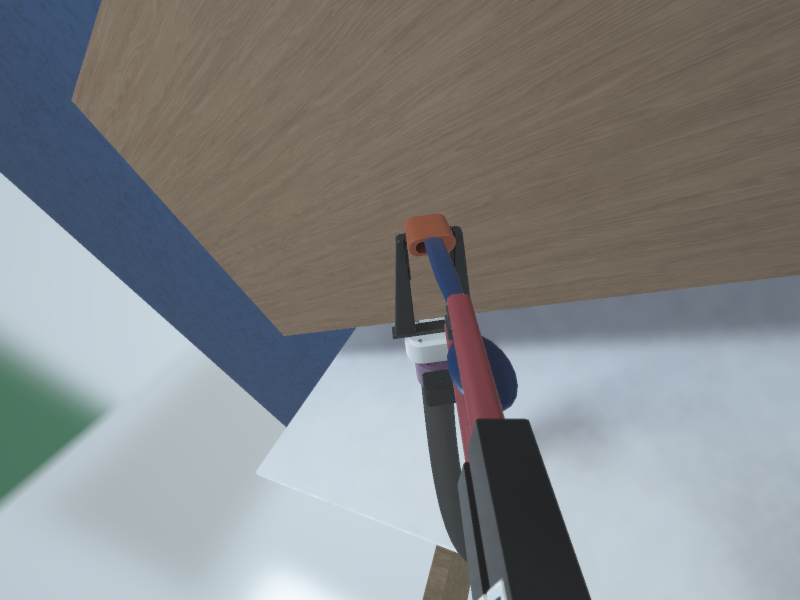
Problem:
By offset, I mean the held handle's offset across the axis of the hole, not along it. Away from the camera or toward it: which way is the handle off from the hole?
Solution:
toward
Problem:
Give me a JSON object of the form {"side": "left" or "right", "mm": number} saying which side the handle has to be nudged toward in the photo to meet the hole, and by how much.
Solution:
{"side": "left", "mm": 6.2}
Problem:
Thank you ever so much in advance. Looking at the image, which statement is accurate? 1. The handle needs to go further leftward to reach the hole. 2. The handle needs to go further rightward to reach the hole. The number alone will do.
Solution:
1
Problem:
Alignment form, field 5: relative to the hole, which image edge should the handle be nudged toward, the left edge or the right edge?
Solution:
Left edge
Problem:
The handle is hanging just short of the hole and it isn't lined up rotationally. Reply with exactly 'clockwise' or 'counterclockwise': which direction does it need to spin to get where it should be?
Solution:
counterclockwise
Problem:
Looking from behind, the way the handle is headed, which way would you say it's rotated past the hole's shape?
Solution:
Clockwise.
